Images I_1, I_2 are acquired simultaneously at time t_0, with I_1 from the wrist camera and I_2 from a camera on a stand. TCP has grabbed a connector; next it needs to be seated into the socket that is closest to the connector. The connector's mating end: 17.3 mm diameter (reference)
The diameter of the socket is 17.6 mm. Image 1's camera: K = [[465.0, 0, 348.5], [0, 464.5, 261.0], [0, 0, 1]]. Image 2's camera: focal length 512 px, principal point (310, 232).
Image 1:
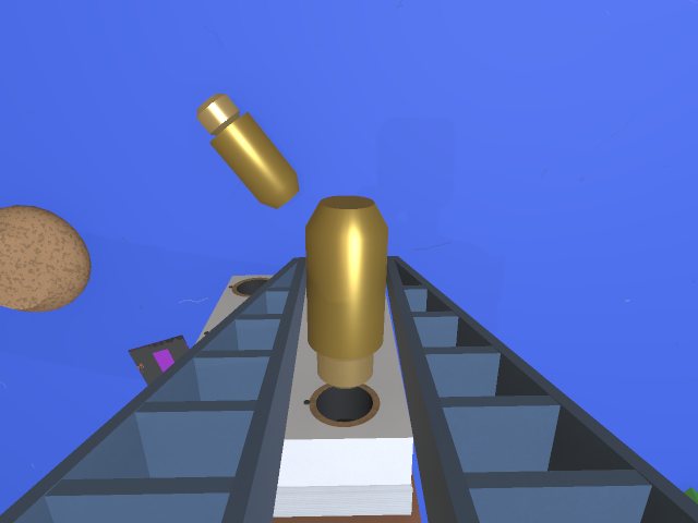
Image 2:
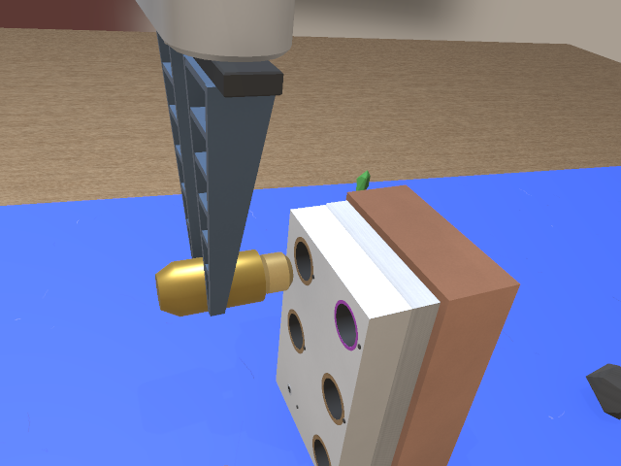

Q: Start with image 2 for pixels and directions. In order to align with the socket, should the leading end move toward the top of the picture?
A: Yes
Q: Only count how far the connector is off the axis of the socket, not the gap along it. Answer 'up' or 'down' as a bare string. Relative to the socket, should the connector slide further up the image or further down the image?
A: up
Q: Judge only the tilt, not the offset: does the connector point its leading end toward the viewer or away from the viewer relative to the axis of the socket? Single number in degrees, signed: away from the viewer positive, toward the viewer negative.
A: -1
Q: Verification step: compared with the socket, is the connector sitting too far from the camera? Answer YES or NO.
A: YES
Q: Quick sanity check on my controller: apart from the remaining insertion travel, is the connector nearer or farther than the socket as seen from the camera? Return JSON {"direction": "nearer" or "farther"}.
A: {"direction": "farther"}
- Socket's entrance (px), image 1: (344, 402)
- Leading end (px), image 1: (345, 377)
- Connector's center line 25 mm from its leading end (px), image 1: (345, 305)
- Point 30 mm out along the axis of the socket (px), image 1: (342, 316)
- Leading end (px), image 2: (288, 270)
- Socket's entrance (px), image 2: (303, 261)
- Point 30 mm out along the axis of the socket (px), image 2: (237, 272)
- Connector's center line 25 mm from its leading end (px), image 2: (233, 279)
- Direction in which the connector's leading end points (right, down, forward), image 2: [0.93, -0.13, 0.35]
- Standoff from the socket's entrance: 6.6 mm
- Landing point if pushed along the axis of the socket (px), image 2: (302, 267)
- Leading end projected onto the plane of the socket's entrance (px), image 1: (345, 394)
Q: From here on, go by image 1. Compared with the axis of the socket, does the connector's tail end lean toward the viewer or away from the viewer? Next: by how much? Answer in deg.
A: 0°
